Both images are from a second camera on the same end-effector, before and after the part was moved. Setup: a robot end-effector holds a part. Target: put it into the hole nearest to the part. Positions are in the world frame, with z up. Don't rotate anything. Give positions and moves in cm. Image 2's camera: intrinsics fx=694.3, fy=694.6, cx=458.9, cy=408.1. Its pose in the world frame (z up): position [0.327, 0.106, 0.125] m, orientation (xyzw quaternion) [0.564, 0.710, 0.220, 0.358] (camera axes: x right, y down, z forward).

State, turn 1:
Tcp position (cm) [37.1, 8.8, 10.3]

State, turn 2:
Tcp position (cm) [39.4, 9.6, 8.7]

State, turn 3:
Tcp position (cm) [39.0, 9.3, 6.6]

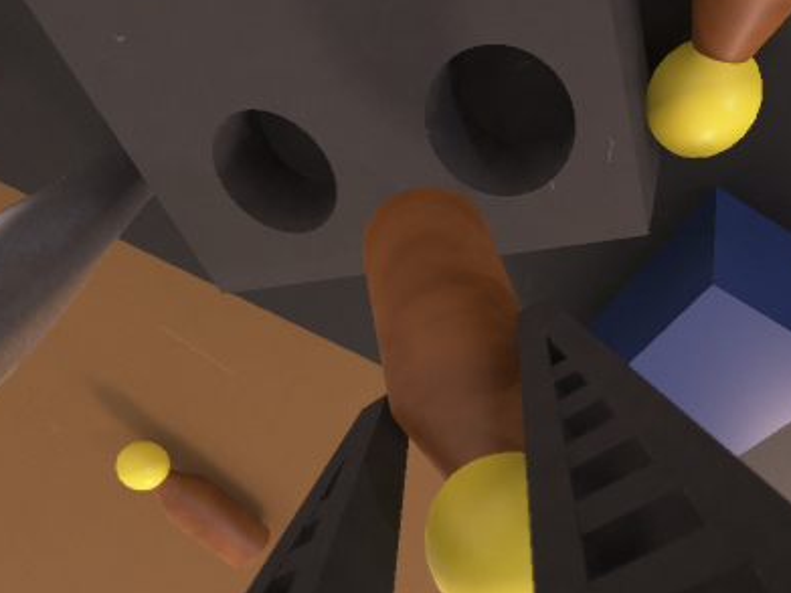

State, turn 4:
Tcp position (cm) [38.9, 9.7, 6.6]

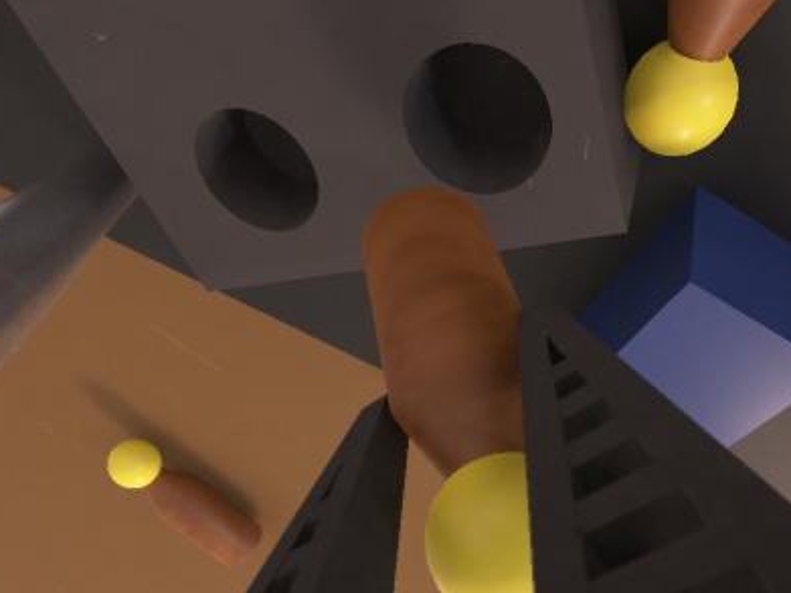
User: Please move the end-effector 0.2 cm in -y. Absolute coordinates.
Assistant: [38.9, 9.5, 6.6]
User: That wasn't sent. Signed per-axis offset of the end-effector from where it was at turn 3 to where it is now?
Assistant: [-0.1, 0.4, 0.0]
